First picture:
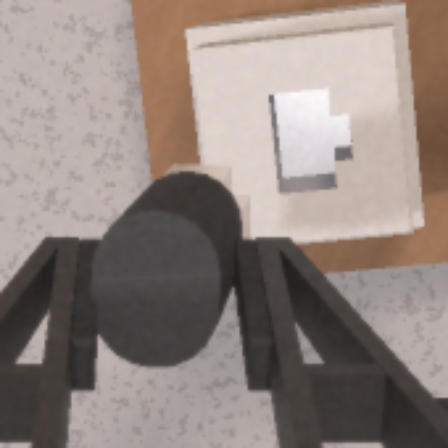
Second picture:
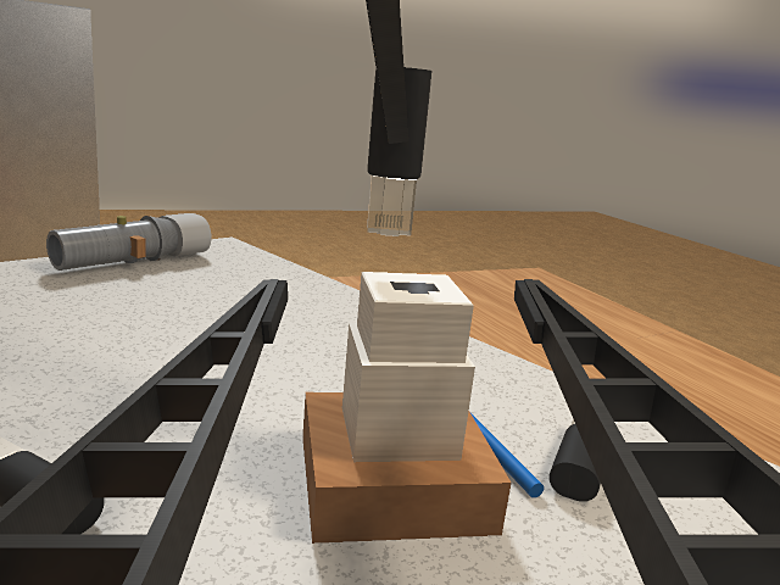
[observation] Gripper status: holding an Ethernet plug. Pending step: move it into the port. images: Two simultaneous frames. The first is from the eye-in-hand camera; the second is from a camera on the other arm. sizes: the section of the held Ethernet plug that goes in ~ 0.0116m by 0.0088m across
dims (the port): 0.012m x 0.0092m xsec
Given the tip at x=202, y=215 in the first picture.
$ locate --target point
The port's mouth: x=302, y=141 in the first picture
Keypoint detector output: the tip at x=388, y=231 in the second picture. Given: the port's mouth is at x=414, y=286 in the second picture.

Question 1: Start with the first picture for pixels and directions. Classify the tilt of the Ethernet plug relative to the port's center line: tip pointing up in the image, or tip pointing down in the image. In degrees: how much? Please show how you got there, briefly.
Tip at x=202, y=215
30 mm back along its center line: x=171, y=264
If it were straight, that would be at x=175, y=264
The difference has a component of 0.6 px down in the image
At about 10.38 px/mm, that's 0.6 / 10.38 = 0.1 mm
Its tail end leans asin(0.1 / 30) = 0° that way
Answer: 0 degrees
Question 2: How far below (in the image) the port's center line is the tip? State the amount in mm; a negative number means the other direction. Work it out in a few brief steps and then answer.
Tip at x=202, y=215, port at x=302, y=141
Gap along the axis ≈ 11.4 mm
Pushed straight in, it lands at x=209, y=200
Its miss has a component of 60.1 px down in the image
Scale that way ≈ 8.27 px/mm
Offset = 60.1 / 8.27 = 7.3 mm
Answer: 7.3
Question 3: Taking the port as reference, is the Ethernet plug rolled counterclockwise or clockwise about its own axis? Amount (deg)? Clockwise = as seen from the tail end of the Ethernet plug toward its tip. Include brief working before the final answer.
Across its tip, its midline runs from x=163, y=213 to x=240, y=216
Matched to the port, that would run from x=164, y=218 to x=240, y=211
So it's rolled about 8° clockwise
Answer: Clockwise, 8 degrees
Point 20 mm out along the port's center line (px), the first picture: x=299, y=162
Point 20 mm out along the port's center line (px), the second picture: x=423, y=210
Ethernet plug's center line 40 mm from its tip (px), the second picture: x=403, y=75
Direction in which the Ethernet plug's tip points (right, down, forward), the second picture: [-0.09, 0.95, 0.29]
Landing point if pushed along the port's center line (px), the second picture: x=384, y=272
